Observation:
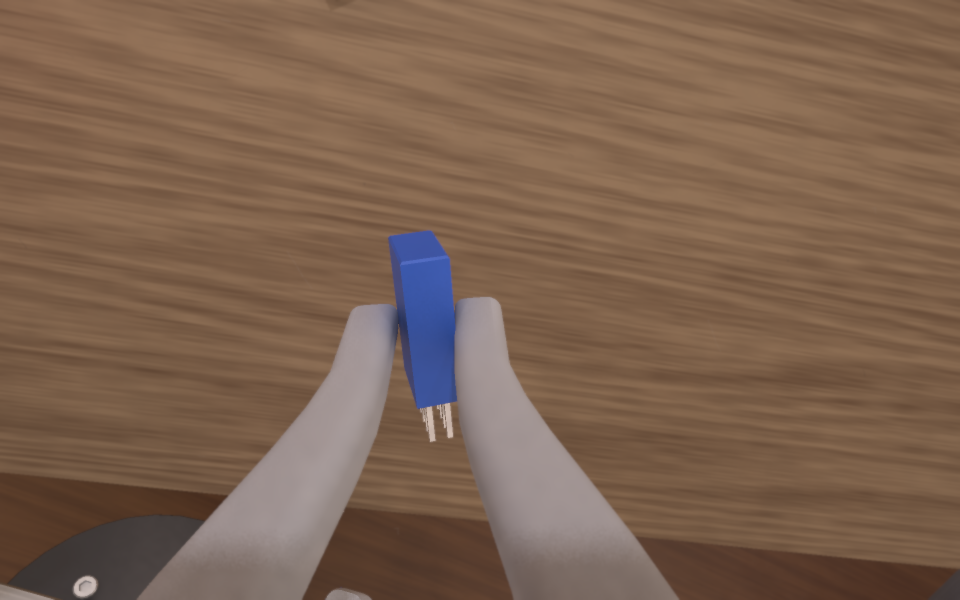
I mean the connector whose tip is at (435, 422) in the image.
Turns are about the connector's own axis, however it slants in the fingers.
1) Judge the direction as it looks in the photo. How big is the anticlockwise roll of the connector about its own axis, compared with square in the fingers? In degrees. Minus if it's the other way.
12.8
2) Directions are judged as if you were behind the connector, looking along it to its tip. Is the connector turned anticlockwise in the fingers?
yes
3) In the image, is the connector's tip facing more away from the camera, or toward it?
away
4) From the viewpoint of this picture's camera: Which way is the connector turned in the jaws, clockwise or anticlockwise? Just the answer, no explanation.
anticlockwise
